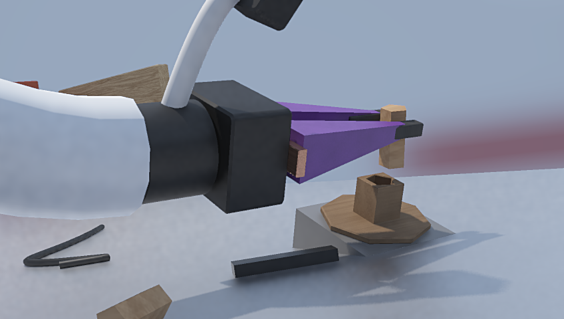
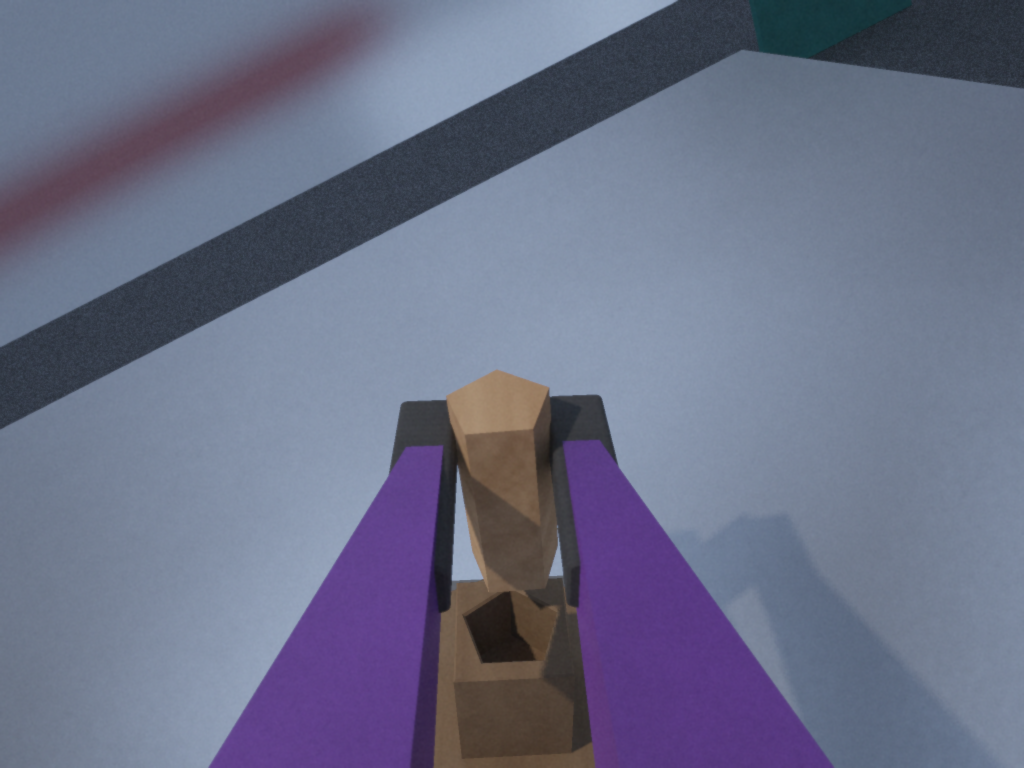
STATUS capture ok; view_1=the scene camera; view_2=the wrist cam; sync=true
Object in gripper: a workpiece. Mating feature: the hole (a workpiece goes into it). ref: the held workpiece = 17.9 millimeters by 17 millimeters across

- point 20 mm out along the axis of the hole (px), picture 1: (384, 153)
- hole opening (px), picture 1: (380, 180)
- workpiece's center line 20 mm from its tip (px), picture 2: (507, 490)
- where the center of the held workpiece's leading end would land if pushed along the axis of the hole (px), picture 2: (516, 595)
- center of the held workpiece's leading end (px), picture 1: (392, 164)

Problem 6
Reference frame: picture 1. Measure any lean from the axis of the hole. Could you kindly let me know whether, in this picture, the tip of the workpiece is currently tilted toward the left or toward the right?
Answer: The tip is tilted toward the right.

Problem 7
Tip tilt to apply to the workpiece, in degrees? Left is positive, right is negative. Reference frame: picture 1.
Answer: +5°
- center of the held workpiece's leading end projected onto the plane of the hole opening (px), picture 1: (390, 179)
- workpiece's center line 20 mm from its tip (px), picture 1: (393, 137)
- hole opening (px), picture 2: (511, 625)
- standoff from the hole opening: 10.9 mm
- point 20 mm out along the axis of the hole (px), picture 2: (509, 556)

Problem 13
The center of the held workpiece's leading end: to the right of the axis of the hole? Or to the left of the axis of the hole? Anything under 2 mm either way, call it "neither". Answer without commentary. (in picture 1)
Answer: right

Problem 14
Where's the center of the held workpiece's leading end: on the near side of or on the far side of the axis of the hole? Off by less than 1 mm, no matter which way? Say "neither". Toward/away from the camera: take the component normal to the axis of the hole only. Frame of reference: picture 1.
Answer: far side
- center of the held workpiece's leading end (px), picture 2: (515, 559)
